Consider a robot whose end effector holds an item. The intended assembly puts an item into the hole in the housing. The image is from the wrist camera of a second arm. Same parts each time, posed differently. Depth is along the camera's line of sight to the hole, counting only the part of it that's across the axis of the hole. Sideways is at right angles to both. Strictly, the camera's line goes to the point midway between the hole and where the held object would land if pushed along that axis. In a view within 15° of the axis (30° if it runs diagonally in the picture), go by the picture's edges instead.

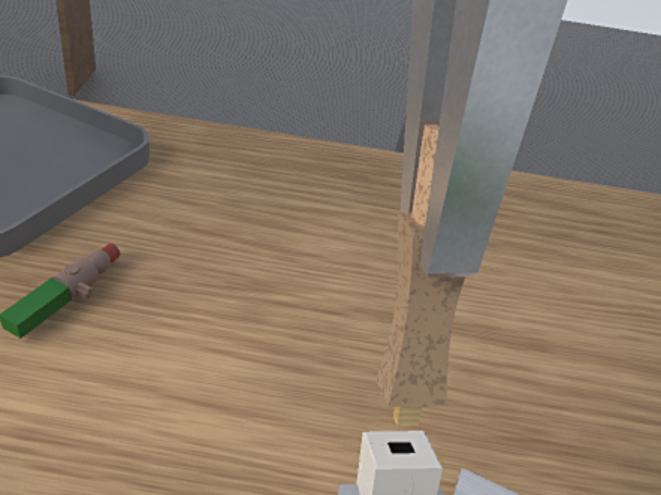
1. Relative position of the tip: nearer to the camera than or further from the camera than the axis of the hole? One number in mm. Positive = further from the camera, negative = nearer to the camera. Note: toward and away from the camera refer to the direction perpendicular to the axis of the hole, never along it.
0.0
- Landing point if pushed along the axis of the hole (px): (401, 447)

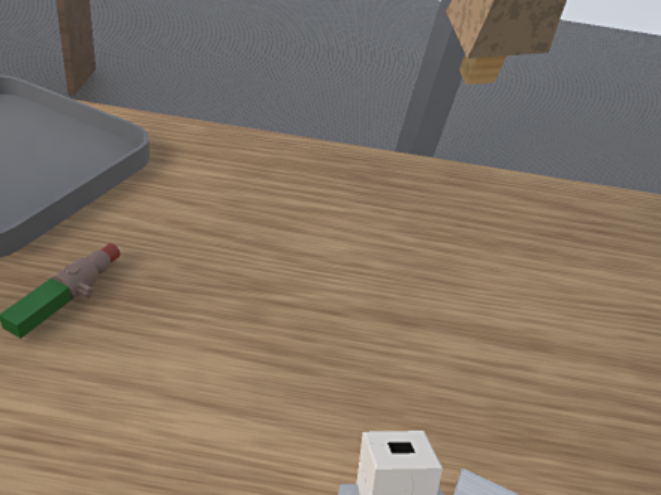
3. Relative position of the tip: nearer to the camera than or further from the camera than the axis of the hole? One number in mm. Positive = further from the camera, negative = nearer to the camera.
-0.8
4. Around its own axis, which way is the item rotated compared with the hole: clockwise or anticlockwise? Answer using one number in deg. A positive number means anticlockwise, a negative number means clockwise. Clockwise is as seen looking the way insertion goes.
6.6
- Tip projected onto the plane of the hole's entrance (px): (410, 452)

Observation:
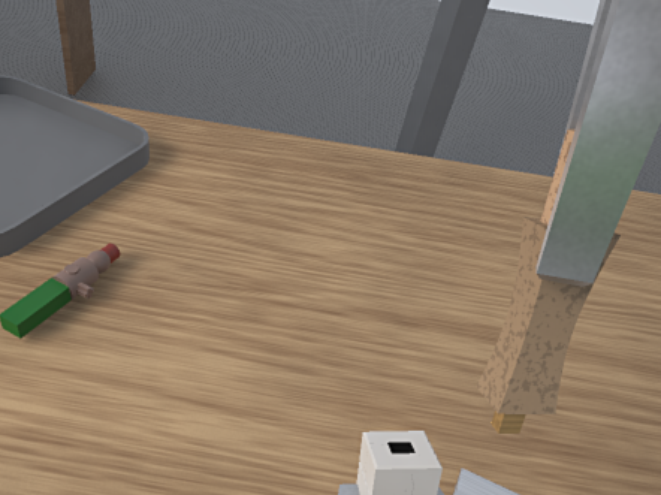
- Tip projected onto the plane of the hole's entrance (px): (498, 453)

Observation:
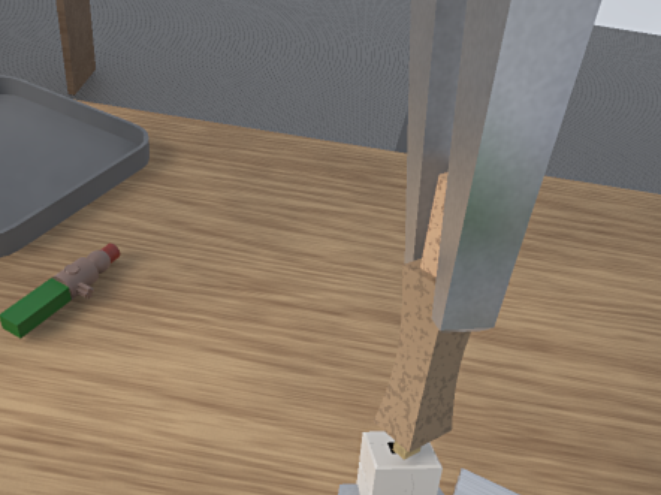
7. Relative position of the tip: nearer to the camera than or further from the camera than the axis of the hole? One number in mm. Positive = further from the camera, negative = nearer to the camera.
-2.8
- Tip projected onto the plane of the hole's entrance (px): (405, 458)

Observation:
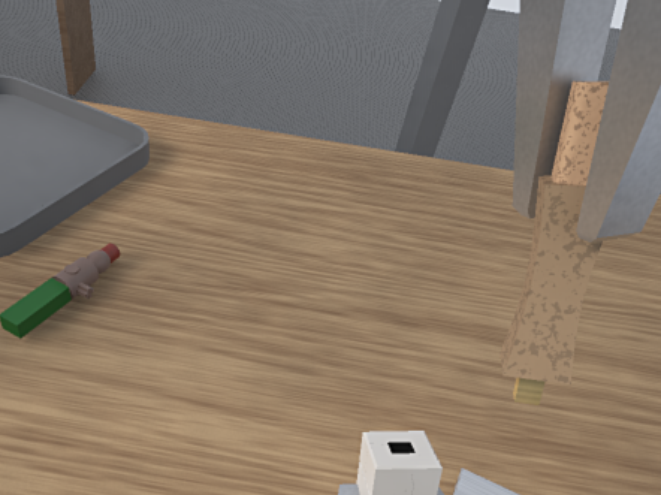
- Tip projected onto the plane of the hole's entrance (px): (510, 453)

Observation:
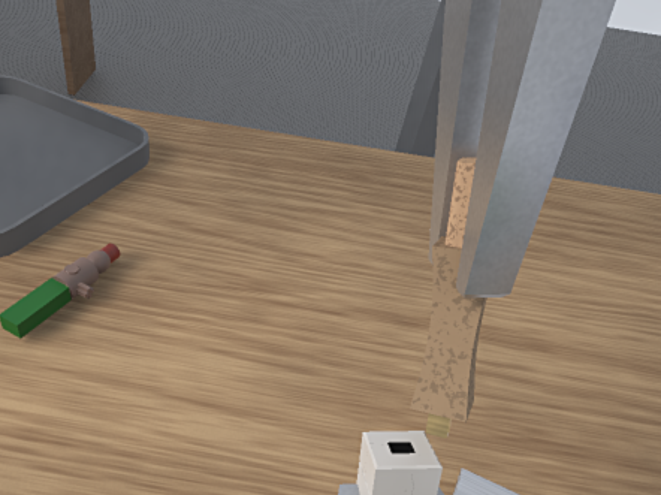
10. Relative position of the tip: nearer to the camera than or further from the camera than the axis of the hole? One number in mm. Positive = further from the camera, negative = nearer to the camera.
6.9
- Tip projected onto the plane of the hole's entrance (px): (437, 433)

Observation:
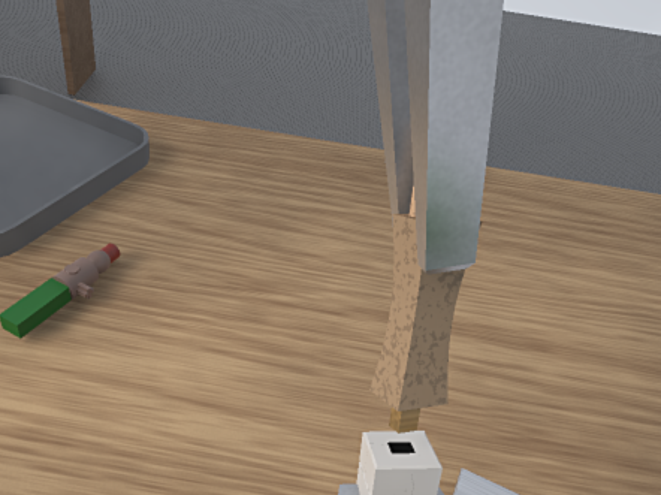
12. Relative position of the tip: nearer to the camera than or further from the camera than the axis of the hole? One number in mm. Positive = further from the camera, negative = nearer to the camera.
-2.2
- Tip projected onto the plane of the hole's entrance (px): (398, 454)

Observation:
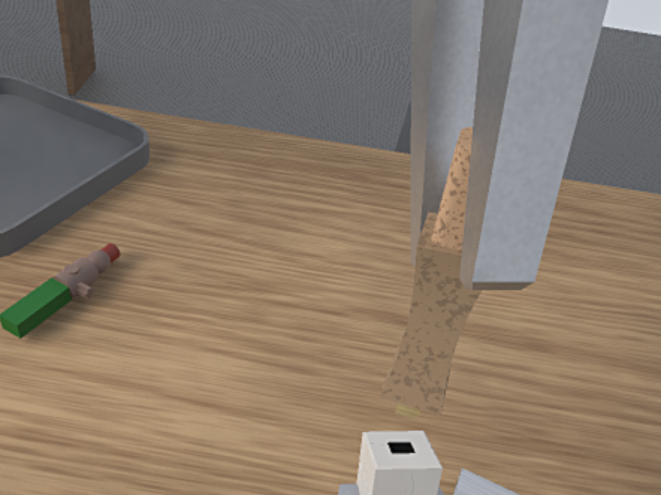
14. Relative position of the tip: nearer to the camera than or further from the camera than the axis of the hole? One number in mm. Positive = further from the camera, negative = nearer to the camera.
-0.2
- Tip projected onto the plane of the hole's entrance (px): (401, 448)
